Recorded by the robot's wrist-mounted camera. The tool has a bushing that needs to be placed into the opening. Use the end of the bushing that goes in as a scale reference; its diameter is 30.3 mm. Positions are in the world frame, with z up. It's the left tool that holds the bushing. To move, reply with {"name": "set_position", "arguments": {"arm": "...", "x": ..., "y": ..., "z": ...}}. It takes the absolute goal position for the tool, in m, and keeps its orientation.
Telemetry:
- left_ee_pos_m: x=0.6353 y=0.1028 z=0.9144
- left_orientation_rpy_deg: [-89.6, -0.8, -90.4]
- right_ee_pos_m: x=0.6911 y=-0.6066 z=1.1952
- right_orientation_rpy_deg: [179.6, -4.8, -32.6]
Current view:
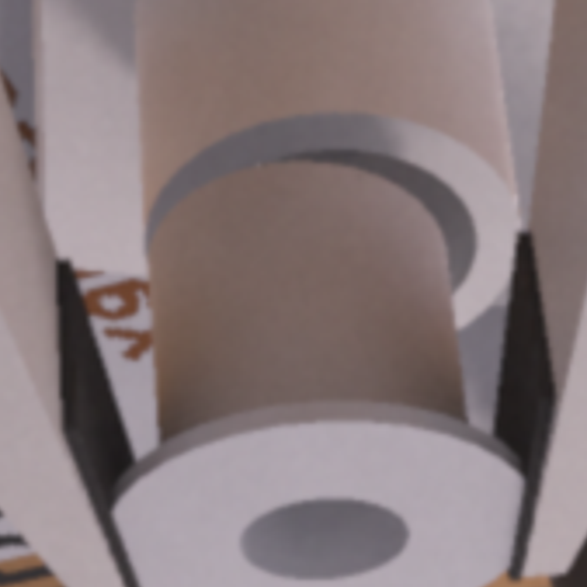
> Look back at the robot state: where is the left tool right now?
x=0.6353 y=0.1028 z=0.9144
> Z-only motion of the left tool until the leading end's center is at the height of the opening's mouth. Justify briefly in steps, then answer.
Now at x=0.6353 y=0.1028 z=0.9144
Move by x=0.0000 y=0.0000 z=-0.0056
x: 0.6353 + 0.0000 = 0.6353
y: 0.1028 + 0.0000 = 0.1028
z: 0.9144 - 0.0056 = 0.9088
Answer: {"name": "set_position", "arguments": {"arm": "left", "x": 0.6353, "y": 0.1028, "z": 0.9088}}
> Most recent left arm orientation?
[-89.6, -0.8, -90.4]
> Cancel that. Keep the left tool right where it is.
{"name": "set_position", "arguments": {"arm": "left", "x": 0.6353, "y": 0.1028, "z": 0.9144}}
